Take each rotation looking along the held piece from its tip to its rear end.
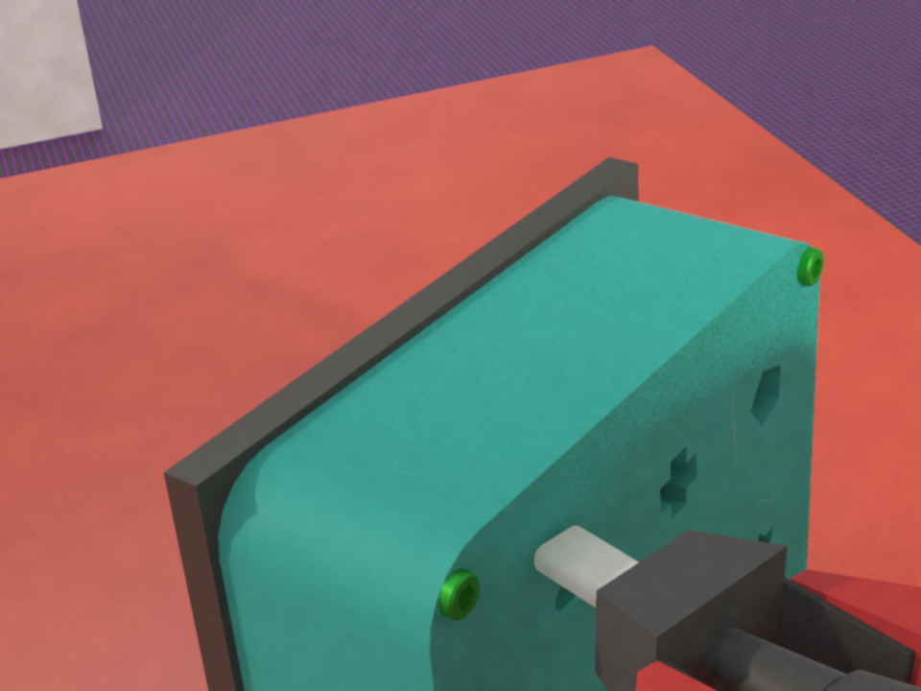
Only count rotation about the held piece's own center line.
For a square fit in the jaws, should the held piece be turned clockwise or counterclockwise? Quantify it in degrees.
Counterclockwise, 5°
